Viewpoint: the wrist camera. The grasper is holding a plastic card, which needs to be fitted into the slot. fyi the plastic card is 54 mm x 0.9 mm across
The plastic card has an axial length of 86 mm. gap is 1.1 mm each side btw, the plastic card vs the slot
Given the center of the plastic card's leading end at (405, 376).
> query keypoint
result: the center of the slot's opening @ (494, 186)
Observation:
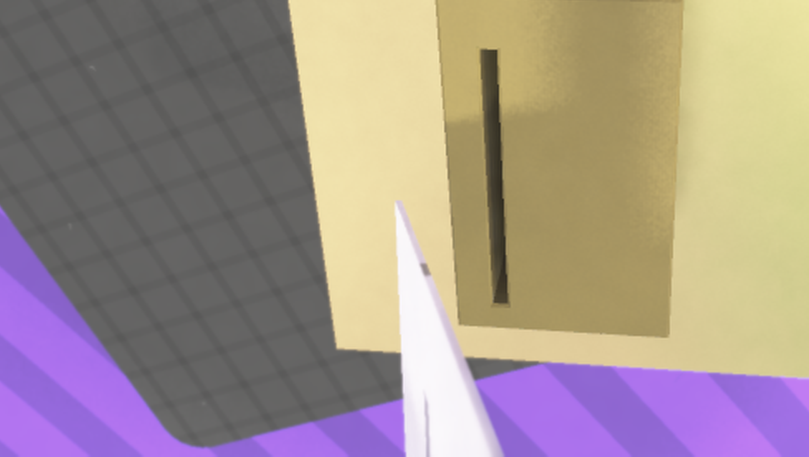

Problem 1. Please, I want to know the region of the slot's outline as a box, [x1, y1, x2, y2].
[479, 50, 507, 305]
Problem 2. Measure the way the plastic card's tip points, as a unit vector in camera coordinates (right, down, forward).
[-0.24, -0.13, 0.96]
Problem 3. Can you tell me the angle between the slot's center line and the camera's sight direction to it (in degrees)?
34.3°
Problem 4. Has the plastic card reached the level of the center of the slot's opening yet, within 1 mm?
No
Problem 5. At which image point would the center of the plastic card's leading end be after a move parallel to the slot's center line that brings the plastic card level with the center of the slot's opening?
(462, 200)
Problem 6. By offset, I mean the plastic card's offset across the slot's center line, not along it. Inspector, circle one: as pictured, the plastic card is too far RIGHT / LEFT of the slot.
Left
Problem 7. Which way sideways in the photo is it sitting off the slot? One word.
left
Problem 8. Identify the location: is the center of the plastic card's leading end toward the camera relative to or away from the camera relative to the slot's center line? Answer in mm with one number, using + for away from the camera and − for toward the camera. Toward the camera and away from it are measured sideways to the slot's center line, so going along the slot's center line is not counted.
5.2
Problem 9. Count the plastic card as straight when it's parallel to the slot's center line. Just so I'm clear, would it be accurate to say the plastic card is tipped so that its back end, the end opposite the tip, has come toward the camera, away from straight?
Yes
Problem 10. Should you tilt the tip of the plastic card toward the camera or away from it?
toward
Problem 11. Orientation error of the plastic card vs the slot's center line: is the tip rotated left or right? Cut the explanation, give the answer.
Left
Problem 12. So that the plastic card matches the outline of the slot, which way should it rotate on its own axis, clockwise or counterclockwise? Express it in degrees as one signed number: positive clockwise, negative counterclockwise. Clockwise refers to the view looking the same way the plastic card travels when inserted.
-1.2
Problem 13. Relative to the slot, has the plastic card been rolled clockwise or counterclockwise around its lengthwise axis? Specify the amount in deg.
Clockwise, 1.2°
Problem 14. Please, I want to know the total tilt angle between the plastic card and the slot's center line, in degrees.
27.1°
